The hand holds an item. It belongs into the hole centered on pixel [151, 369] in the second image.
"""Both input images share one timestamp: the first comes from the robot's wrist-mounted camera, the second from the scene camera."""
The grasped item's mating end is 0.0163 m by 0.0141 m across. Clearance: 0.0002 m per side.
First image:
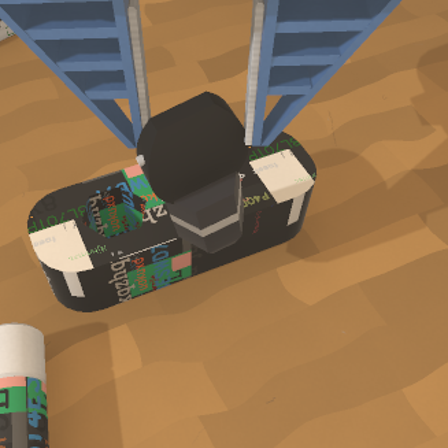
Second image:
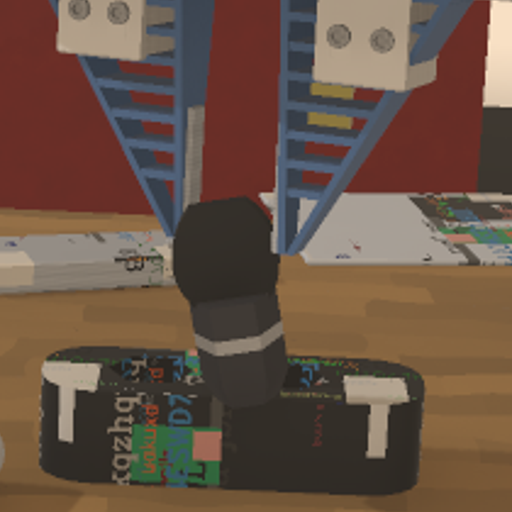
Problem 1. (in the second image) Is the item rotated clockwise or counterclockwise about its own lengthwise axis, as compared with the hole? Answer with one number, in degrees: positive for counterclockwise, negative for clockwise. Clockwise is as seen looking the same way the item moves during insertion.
-0.5
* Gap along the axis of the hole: 1.3 mm
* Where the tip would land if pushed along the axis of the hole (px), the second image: [249, 403]
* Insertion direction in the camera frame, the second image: [-0.06, 0.98, 0.21]
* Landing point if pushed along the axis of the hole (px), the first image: [214, 235]
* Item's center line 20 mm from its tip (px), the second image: [232, 295]
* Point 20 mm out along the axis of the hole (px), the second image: [156, 270]
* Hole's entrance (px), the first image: [114, 211]
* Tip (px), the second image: [249, 396]
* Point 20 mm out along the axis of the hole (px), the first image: [101, 148]
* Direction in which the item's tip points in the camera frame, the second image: [0.15, 0.96, 0.24]
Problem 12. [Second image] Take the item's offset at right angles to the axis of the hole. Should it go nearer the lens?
No
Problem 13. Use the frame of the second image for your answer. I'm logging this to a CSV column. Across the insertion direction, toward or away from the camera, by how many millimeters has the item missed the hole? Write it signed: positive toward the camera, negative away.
16.8
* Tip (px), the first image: [214, 232]
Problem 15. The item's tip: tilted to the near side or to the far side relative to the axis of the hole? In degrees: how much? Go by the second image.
Far side, 1.5°
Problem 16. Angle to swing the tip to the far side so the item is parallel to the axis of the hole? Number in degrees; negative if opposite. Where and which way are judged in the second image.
-1.5
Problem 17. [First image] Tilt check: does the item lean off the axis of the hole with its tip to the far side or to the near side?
Far side
